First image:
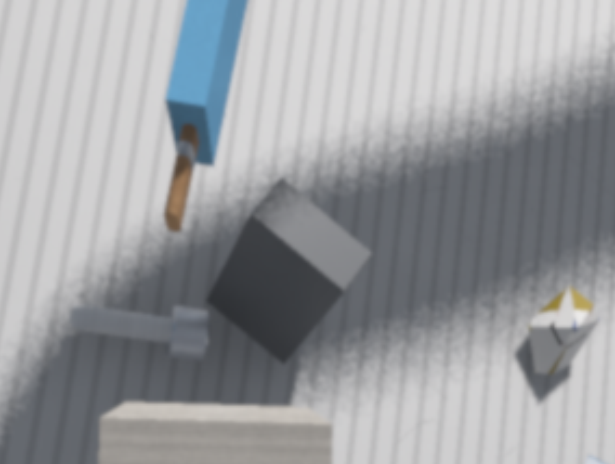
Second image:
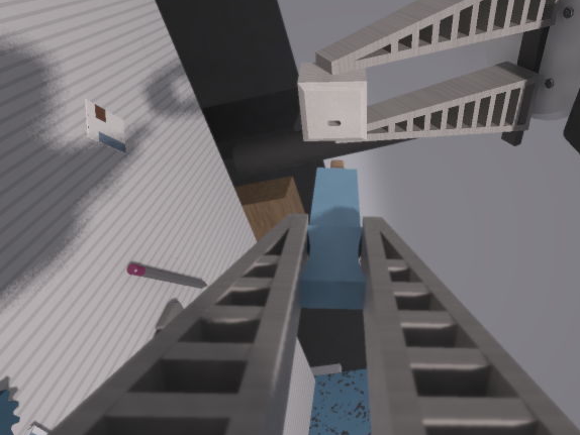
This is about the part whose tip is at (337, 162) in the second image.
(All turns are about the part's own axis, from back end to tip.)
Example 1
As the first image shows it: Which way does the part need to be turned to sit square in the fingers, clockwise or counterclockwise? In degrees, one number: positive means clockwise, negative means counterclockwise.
0
